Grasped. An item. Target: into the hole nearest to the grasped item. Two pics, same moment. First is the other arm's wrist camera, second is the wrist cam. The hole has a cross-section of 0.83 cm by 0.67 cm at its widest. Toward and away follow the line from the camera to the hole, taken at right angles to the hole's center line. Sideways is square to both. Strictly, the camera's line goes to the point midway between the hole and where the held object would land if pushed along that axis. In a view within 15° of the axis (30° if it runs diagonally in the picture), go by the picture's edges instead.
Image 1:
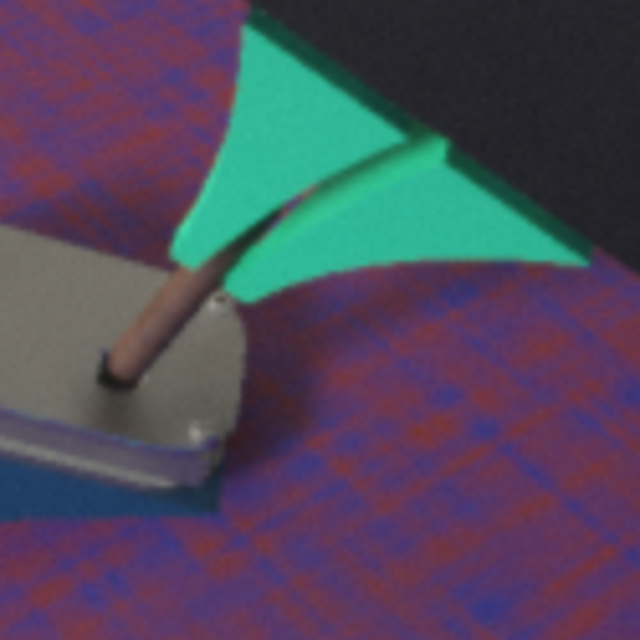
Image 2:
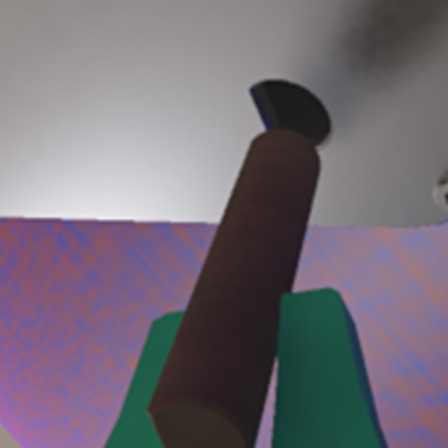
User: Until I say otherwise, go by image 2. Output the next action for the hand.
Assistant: Tilt the item's tail end 6.0 degrees left and 20.6 degrees farther from the camera, pivoting on its tip. Move the item 2 mm left and 2 mm closer to the camera. Then slide it straight in.
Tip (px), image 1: (120, 366)
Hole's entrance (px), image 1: (116, 371)
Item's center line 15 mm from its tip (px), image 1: (178, 297)
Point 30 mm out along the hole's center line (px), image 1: (171, 228)
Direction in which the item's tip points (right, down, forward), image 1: [-0.64, 0.71, 0.29]
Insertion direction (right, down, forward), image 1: [-0.38, 0.74, 0.56]
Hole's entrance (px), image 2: (287, 117)
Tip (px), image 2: (282, 162)
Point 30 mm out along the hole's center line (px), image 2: (135, 368)
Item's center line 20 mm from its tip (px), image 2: (244, 284)
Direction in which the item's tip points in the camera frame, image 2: [0.16, -0.46, 0.87]
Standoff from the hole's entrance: 4 mm
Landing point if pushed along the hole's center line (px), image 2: (296, 138)
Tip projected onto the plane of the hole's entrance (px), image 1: (114, 381)
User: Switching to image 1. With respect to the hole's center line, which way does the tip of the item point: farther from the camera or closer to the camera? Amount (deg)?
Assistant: 13.5 degrees closer
